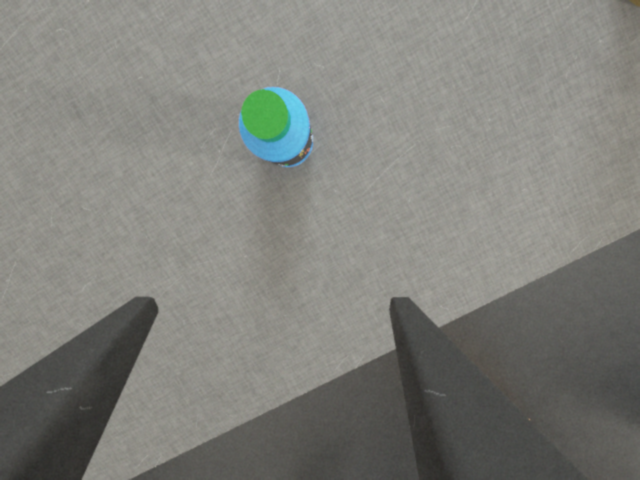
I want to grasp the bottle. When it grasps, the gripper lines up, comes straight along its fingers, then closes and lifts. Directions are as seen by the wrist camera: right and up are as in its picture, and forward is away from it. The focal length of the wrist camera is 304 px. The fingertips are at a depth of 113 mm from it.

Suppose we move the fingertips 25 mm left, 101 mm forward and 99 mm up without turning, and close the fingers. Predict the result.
It's held firmly, and lifts cleanly.

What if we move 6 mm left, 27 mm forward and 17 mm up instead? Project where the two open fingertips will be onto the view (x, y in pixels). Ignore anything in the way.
(175, 253) and (364, 253)

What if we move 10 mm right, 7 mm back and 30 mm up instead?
(174, 221) and (423, 220)

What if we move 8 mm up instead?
(156, 283) and (389, 282)

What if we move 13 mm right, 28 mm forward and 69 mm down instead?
(216, 438) and (404, 439)

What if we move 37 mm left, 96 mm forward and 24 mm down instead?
(178, 308) and (304, 308)

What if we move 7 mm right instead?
(175, 303) and (409, 303)

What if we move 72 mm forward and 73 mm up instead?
(220, 159) and (362, 157)

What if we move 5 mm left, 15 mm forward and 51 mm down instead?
(163, 416) and (368, 418)
